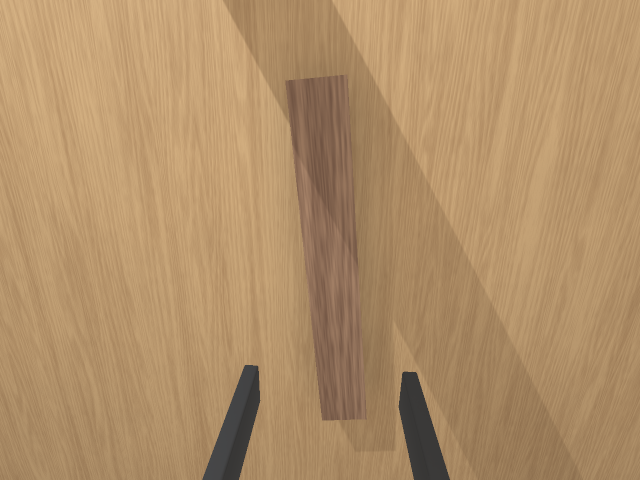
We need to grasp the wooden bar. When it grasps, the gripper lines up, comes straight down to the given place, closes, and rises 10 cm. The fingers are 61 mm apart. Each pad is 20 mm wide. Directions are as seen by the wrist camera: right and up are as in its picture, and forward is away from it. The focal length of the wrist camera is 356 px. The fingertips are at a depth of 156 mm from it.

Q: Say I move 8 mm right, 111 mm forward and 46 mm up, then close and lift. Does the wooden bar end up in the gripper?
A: Yes.

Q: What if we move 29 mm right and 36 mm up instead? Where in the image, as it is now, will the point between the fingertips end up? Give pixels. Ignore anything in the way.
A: (396, 301)

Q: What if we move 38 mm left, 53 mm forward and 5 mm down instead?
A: (262, 356)
